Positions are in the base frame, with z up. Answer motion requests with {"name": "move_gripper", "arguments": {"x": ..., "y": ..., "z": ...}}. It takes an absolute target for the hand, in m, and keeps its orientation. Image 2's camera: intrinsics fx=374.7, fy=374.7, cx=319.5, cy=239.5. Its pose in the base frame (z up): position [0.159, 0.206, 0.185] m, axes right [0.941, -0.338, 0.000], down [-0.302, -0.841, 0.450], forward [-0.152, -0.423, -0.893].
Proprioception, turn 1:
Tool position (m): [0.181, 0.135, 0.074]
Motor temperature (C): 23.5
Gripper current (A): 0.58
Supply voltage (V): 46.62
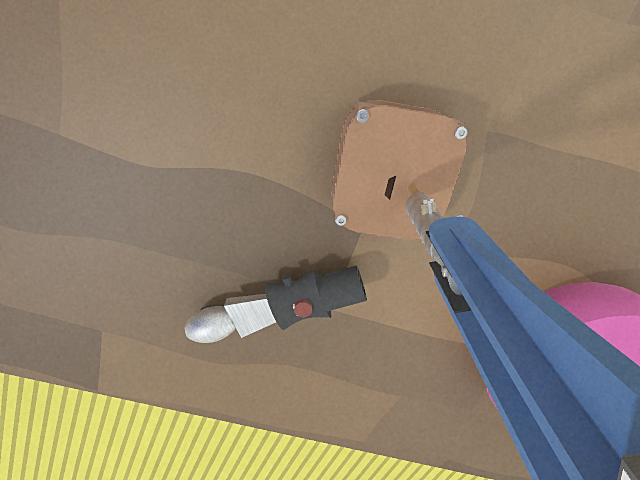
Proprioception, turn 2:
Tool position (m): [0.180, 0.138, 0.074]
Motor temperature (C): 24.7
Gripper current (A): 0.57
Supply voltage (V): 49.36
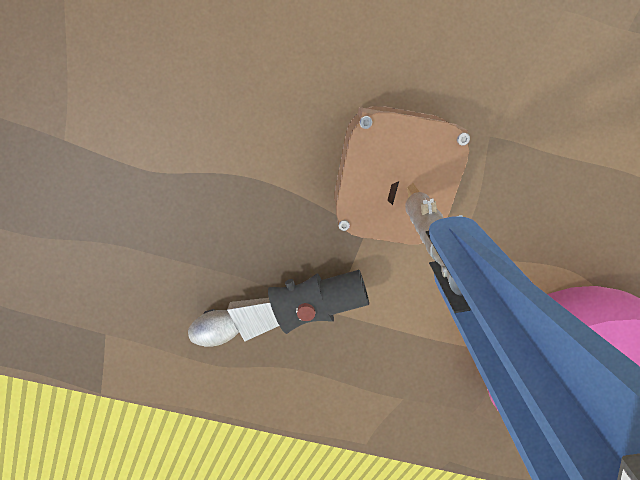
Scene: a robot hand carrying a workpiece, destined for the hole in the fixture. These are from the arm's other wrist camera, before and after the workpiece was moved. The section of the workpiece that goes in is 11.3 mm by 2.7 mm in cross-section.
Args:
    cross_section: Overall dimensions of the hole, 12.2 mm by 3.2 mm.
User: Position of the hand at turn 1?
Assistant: [0.181, 0.135, 0.074]
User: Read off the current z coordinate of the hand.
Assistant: 0.074
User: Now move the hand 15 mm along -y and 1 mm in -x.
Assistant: {"name": "move_gripper", "arguments": {"x": 0.179, "y": 0.123, "z": 0.074}}
